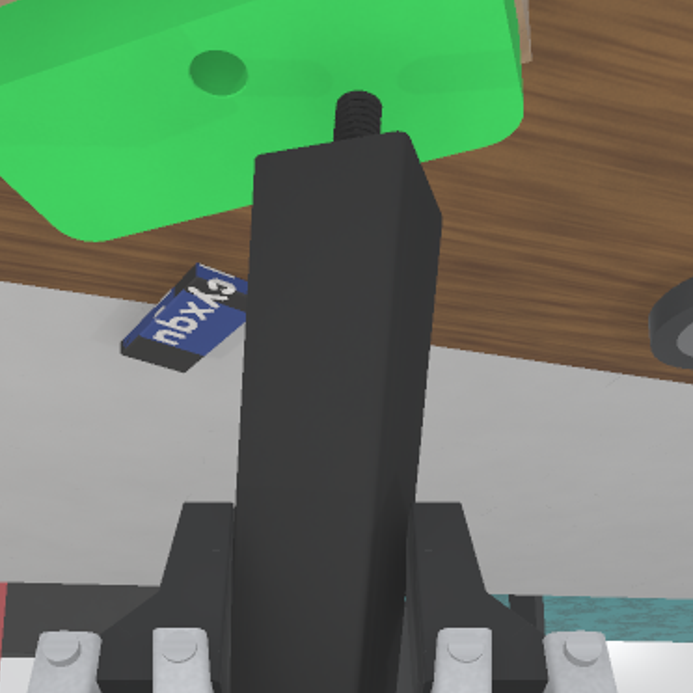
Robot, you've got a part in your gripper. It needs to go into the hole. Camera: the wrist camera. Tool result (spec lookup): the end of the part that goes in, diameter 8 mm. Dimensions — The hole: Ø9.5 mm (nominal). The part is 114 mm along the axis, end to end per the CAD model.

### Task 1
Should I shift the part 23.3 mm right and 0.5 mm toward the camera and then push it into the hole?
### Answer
Not yet. That move goes the wrong way. Swing the part's rear end 4 degrees right and 5 degrees toward the camera, pivoting on its tip. Shift the part 23.3 mm left and 0.5 mm toward the camera. Then push it straight in.
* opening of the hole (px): (218, 74)
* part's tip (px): (359, 105)
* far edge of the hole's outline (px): (220, 97)
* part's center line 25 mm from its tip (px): (348, 245)
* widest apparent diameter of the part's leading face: 46 px
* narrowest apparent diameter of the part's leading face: 32 px
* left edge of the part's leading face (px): (336, 103)
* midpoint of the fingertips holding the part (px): (322, 534)
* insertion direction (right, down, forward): [0.00, -0.97, 0.23]
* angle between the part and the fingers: 27 degrees
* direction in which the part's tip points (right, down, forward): [0.08, -0.99, 0.15]
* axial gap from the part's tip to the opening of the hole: 4.6 mm
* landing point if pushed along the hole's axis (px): (359, 82)
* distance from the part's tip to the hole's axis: 23.3 mm
